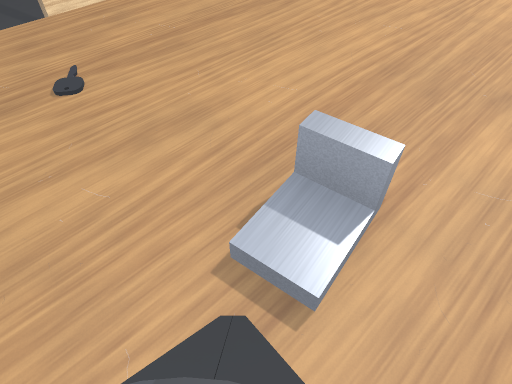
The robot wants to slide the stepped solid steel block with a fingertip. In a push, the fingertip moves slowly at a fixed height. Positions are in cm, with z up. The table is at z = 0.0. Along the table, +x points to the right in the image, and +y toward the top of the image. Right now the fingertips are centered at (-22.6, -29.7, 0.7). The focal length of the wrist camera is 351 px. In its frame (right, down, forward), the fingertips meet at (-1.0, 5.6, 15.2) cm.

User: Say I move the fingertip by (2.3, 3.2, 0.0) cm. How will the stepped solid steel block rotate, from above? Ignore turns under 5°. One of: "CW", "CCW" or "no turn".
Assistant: no turn

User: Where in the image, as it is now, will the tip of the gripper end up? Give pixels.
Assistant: (281, 258)

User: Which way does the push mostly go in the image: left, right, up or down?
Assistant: up

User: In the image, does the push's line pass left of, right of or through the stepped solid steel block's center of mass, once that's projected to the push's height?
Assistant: Through it

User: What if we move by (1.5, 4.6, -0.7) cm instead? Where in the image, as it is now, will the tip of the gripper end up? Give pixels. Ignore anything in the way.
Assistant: (265, 242)
